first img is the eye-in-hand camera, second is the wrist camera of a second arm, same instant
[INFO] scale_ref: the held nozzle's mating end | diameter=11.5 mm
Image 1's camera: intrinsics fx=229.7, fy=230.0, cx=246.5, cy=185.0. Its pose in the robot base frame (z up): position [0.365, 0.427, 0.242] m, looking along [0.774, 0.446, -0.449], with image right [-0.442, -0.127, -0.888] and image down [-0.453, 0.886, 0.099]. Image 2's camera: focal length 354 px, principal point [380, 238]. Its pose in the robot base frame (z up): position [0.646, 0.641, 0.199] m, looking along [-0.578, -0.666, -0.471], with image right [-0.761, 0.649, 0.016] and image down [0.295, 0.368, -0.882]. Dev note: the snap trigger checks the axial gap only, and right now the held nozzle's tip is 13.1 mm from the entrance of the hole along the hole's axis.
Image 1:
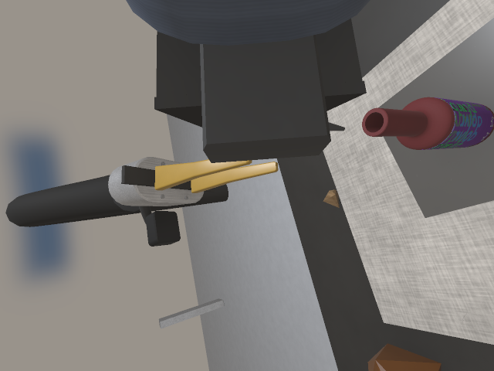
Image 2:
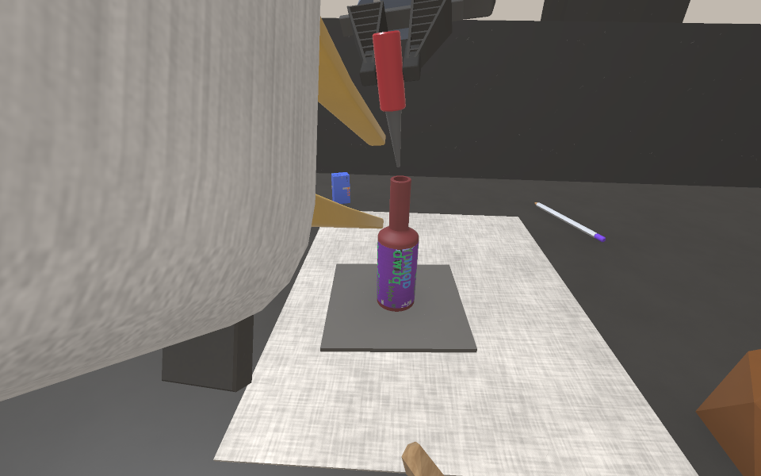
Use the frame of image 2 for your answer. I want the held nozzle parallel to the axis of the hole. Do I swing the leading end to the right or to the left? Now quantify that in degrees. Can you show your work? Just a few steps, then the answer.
Leading end at [398, 166]
50 mm back along its center line: [392, 96]
If it were straight, that would be at [401, 96]
The difference has a component of 9.4 px to the left
At about 1.45 px/mm, that's 9.4 / 1.45 = 6.5 mm
Its back end leans asin(6.5 / 50) = 7° that way, so its leading end points to the right
Answer: left, 7°

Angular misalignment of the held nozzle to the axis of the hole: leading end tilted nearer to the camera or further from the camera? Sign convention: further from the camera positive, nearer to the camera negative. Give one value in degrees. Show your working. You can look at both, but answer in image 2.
If it were straight, the held nozzle would be seen about 73° from end-on
It's seen about 72° from end-on
Its back end leans 73 - 72 = 1° nearer to the camera, so its leading end points further from the camera
Answer: 1

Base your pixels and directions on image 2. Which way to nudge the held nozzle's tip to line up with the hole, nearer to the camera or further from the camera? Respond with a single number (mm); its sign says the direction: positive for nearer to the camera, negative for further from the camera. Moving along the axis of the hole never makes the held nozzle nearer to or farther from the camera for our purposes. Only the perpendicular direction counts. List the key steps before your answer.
Image 2: leading end at [398, 166], hole at [400, 178]
Image 1: leading end at [343, 128], hole at [374, 122]
Let g be the gap along the axis, d the offset away from image 2's camera, and s the offset to the right in image 2
s ≈ -2.2 mm
In image 2 it looks 8.8 mm out along the axis: 0.95 g + 0.32 d = 8.8
In image 1 it looks 16.1 mm out along the axis: 0.57 g - 0.68 d - 0.47 s = 16.1
Solving: g = 13.0 mm, d = -11.2 mm
Answer: -11.2

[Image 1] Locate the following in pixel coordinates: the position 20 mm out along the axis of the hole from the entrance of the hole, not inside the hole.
[351, 121]

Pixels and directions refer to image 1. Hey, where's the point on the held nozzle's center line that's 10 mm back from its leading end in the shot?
[331, 127]

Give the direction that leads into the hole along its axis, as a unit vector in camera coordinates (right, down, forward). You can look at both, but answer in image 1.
[0.89, -0.10, 0.45]

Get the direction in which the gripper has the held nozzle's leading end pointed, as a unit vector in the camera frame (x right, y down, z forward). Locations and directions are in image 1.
[0.92, 0.02, 0.39]

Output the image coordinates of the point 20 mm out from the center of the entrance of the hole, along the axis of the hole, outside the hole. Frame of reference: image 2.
[402, 154]

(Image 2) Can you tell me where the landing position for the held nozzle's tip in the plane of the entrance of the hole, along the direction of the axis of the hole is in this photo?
[397, 183]

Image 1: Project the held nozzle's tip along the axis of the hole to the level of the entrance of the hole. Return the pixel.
[357, 129]
